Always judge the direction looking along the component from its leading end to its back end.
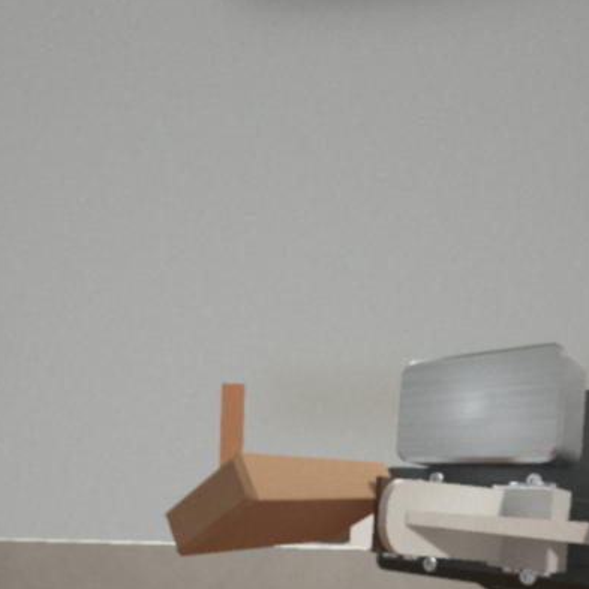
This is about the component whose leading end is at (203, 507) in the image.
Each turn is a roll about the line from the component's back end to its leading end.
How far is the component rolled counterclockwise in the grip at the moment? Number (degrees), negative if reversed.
30
